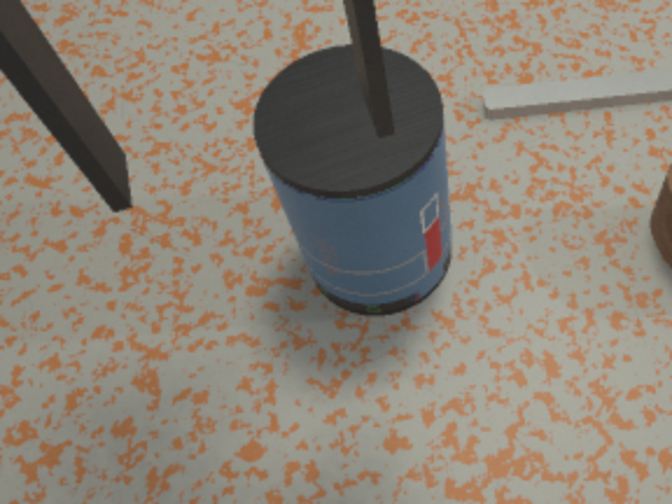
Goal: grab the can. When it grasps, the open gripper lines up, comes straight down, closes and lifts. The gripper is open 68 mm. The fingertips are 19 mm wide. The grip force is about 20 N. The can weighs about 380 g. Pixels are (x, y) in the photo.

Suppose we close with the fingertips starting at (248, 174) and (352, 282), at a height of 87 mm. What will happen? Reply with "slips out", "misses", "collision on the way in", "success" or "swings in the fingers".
collision on the way in
